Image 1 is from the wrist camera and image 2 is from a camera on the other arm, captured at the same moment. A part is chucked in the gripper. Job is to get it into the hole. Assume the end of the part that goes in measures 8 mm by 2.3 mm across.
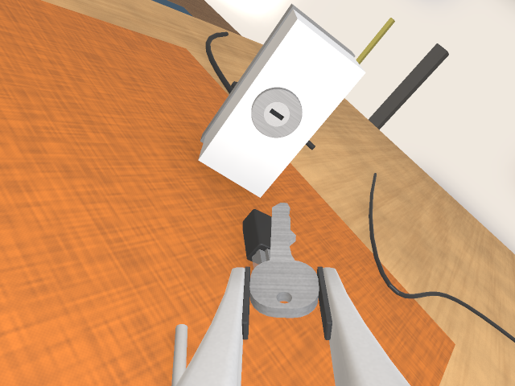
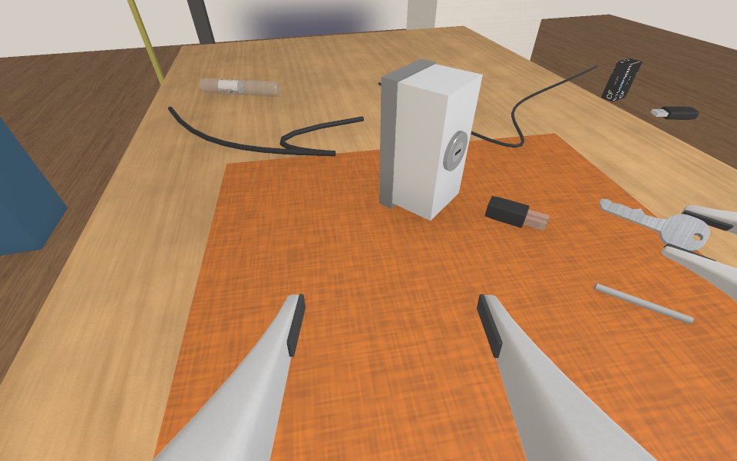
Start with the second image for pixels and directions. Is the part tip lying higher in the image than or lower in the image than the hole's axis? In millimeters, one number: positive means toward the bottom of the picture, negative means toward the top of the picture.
-0.1
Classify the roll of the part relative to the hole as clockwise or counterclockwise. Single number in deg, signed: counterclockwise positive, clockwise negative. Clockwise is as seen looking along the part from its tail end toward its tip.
36
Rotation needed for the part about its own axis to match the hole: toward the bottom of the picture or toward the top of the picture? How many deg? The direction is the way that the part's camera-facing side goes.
up, 36°
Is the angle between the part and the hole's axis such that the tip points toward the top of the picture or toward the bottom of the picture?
up
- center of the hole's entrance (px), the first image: (276, 114)
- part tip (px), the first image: (283, 205)
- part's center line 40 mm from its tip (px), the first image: (284, 286)
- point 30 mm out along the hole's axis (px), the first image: (278, 136)
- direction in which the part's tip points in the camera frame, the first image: [0.05, -0.52, 0.85]
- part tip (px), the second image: (600, 201)
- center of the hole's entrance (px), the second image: (457, 152)
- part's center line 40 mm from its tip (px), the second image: (683, 232)
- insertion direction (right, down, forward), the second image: [-0.78, -0.42, 0.47]
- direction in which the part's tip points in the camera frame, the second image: [-0.76, -0.45, 0.48]
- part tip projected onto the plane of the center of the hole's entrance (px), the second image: (457, 151)
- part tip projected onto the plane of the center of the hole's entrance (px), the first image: (276, 114)
